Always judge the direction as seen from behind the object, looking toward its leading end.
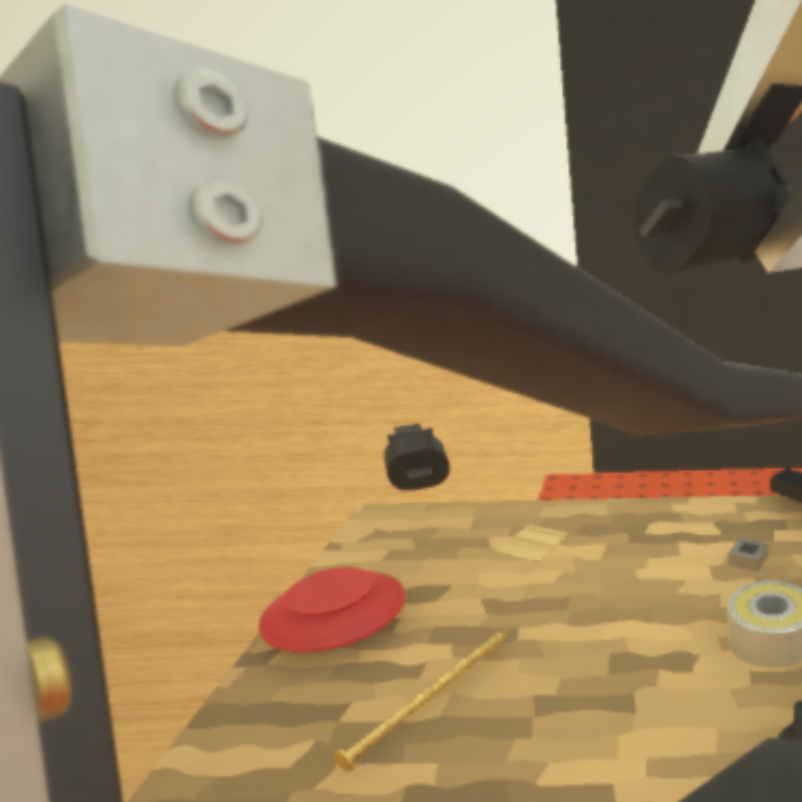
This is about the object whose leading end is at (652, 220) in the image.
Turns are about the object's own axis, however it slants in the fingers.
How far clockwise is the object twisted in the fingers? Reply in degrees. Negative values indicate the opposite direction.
-7
